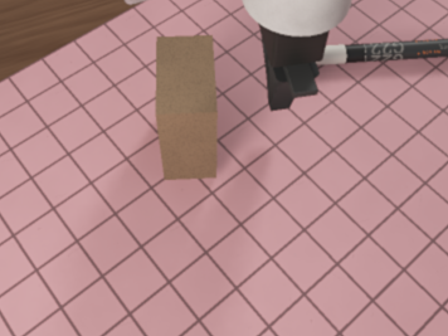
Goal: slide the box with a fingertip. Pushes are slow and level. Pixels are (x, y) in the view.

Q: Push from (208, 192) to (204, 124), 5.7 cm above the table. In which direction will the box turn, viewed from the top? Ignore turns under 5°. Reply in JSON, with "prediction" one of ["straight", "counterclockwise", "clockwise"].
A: {"prediction": "counterclockwise"}

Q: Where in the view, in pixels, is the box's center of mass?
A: (187, 110)

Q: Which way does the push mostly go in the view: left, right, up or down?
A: up
